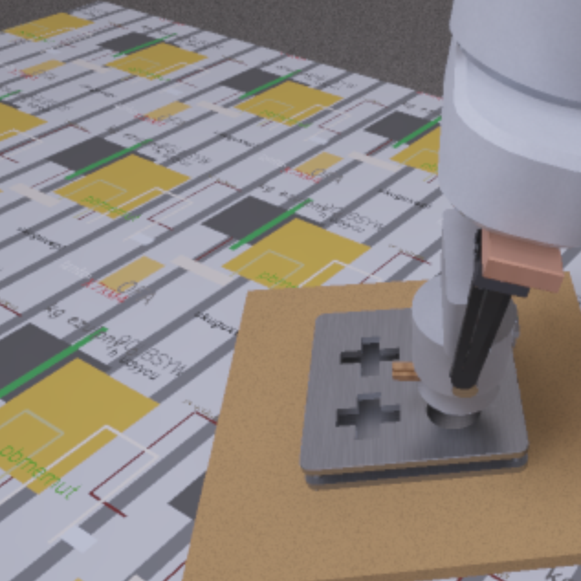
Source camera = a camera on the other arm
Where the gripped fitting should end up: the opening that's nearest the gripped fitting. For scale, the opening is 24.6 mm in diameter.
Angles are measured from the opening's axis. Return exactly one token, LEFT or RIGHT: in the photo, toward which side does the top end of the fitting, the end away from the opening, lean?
RIGHT

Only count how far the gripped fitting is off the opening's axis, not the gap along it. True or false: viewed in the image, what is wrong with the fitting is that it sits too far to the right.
True

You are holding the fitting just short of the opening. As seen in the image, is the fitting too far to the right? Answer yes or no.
Yes

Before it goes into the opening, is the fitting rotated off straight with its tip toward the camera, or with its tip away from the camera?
It's rotated with its tip away from the camera.

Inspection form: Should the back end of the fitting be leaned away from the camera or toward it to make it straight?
The back end should be leaned 9.8° away from the camera.
